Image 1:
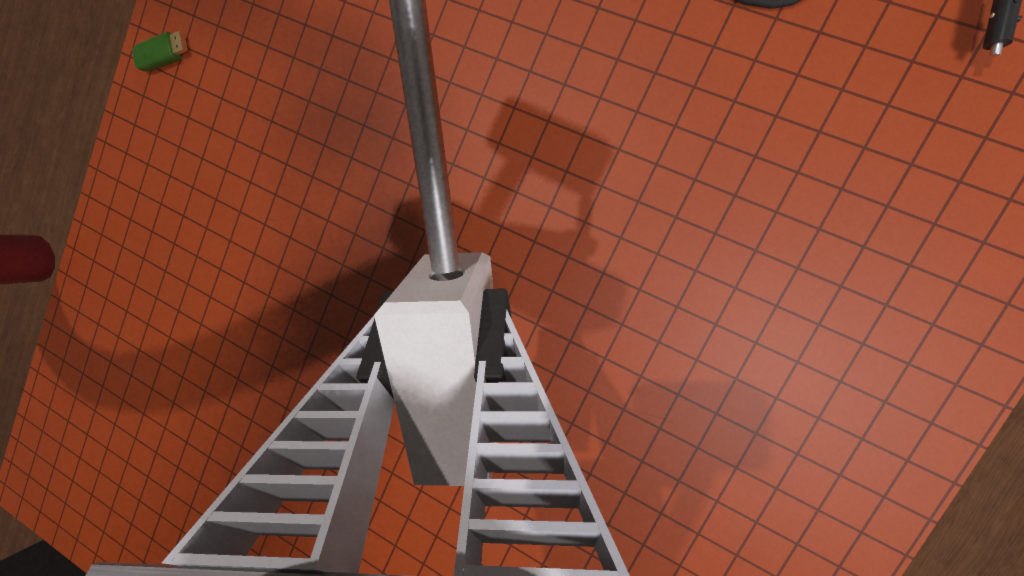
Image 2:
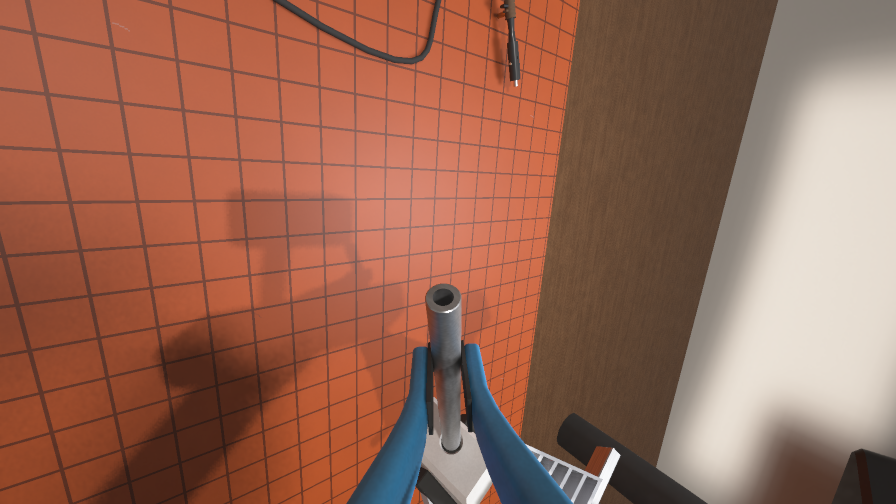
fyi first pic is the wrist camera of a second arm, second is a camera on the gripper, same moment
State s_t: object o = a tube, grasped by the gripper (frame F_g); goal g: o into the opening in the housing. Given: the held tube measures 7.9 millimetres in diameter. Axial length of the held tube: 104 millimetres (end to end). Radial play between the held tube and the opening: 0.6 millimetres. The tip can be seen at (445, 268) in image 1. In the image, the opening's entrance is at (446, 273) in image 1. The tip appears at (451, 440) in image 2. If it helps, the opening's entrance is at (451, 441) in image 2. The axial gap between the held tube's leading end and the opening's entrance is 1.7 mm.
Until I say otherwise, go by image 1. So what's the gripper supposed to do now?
It's lined up and straight, so push it straight in.
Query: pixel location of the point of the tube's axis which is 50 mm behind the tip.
(417, 68)
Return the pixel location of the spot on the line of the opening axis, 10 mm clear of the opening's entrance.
(442, 240)
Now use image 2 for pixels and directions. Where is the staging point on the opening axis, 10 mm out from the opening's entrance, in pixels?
(450, 434)
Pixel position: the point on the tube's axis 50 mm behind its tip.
(448, 395)
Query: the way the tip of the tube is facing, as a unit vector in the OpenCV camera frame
[0.02, 0.70, 0.72]
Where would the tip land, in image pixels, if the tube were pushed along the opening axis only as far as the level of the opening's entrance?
(451, 441)
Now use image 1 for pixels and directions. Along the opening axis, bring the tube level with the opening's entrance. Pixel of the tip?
(446, 273)
